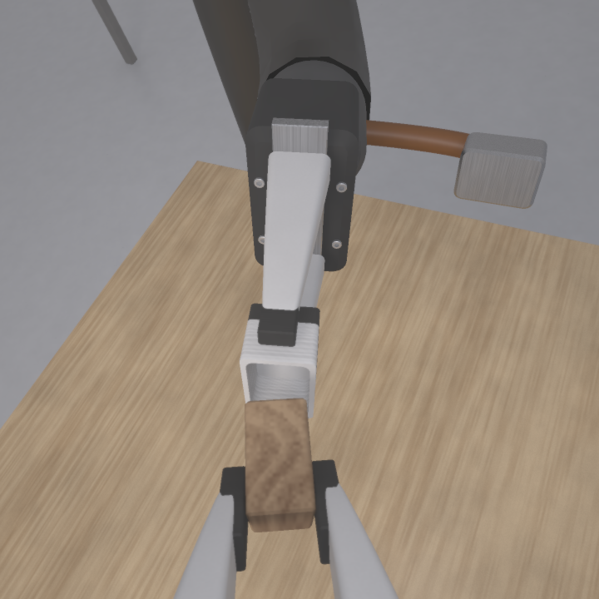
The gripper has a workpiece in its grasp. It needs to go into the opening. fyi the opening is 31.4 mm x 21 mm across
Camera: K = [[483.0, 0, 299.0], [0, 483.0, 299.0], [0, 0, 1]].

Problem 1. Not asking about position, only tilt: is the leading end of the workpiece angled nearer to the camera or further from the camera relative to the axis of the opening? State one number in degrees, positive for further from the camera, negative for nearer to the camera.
-8
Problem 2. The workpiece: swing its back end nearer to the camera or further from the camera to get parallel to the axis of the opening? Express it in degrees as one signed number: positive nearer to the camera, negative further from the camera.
8
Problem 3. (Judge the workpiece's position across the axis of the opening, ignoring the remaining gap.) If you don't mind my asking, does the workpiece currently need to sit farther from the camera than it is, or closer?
farther
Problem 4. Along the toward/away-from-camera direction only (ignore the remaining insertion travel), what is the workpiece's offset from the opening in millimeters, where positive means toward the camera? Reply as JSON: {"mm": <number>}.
{"mm": 2}
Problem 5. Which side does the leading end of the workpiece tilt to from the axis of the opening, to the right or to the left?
left
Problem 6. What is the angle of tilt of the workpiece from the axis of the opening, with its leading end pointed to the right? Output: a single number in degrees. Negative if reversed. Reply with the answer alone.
-10
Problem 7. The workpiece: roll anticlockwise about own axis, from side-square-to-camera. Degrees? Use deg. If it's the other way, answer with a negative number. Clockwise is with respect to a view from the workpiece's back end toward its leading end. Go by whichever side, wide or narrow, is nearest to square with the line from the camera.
0
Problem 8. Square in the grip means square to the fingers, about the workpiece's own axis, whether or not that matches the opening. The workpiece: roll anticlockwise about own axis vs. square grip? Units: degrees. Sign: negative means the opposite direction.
-1
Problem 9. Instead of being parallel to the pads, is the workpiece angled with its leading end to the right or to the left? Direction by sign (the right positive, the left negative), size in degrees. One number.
0
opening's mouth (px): x=278, y=390
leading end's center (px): x=276, y=415
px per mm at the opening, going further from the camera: 1.5
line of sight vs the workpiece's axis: 70°
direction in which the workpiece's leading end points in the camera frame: [-0.07, -0.83, 0.56]
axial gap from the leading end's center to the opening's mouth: 11 mm
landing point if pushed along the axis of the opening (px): x=280, y=387
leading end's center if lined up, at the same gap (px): x=275, y=419
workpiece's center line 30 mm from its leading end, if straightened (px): x=263, y=510
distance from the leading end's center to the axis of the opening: 2 mm
